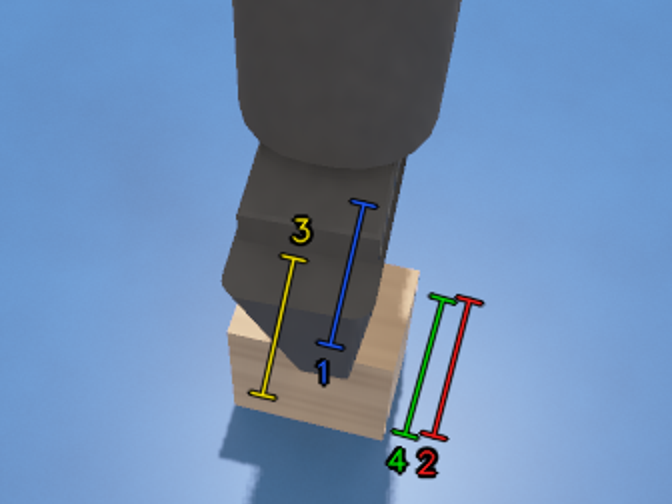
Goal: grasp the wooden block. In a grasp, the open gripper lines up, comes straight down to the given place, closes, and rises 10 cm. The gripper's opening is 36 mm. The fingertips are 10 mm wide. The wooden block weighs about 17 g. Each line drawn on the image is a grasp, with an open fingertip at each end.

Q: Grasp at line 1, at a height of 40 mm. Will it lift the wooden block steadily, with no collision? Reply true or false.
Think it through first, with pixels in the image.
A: Open fingertips: (330, 345) and (363, 203)
Way in: clear.
Between the pads: nothing. They close 8 mm short of it.
Answer: false
